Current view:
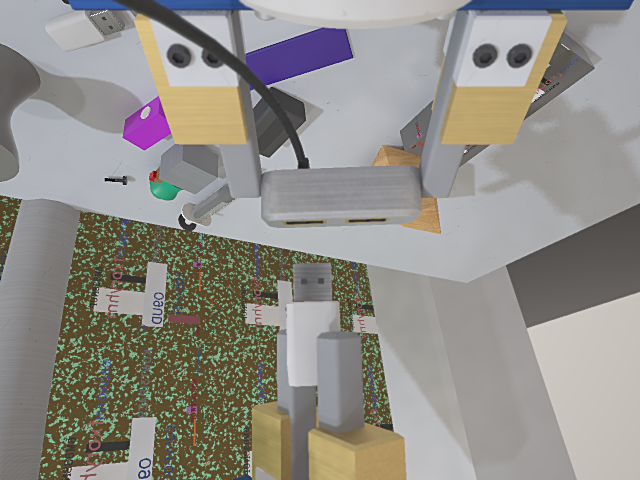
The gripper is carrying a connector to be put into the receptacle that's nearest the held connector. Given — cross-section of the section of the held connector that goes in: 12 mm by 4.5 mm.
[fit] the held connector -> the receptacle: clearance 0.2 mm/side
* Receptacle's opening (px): (304, 222)
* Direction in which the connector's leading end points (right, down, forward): [-0.03, -0.99, 0.15]
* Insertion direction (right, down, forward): [-0.03, -0.99, 0.15]
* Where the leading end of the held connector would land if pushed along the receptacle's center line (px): (310, 220)
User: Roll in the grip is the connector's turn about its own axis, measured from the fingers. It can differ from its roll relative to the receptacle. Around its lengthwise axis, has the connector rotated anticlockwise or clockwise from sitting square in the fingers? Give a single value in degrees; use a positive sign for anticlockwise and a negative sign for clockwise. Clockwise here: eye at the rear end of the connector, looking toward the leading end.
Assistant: 31
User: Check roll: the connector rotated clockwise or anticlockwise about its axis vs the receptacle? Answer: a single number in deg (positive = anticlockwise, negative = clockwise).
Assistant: -6
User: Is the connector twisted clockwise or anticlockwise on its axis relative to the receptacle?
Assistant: Clockwise
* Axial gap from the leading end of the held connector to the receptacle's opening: 14.0 mm
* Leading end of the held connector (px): (311, 263)
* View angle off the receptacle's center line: 79°
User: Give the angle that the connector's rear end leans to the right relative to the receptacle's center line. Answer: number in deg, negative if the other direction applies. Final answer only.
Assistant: 0
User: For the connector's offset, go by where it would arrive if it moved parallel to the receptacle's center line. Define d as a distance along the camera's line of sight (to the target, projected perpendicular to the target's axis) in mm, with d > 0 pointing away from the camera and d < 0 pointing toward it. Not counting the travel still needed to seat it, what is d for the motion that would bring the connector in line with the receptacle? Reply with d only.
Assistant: 2.8
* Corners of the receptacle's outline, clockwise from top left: (285, 221), (323, 220), (323, 223), (287, 224)
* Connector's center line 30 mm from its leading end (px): (314, 360)
